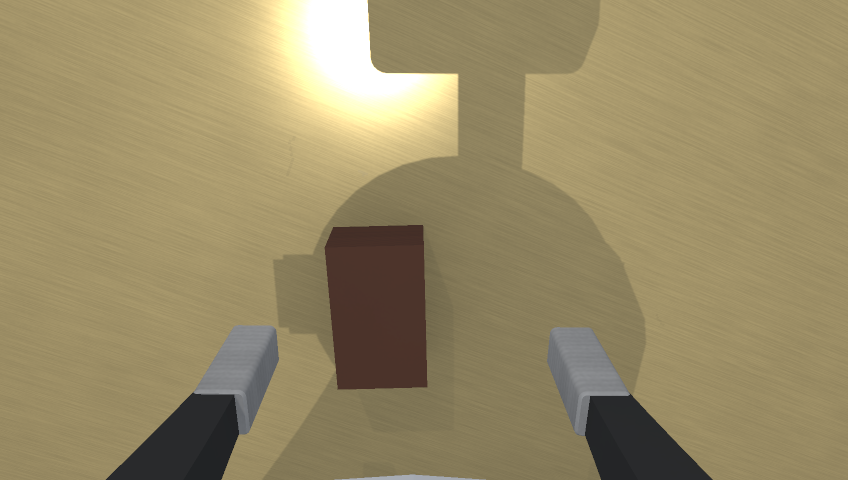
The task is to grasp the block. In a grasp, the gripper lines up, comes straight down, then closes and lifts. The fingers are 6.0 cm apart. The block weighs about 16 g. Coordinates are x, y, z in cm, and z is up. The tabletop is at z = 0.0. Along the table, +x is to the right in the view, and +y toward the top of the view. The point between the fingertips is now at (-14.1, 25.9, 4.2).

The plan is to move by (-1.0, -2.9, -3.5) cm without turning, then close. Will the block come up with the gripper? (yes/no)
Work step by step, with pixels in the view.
Open fingertips: (279, 367) and (480, 368)
Their height above the table: 0.7 cm
Way in: clear.
The fingers overlap it by 0.9 cm from their tips.
Width at the pads: 2.4 cm
Once gripped, the pads press on it head-on.
Weight: about 16 g
Center of mass: (380, 307), 2.1 cm horizontally from the middle of where it's gripped
The pads can hold that.
Answer: yes

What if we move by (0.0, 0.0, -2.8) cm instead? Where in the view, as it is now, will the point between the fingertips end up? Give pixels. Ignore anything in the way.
(414, 289)
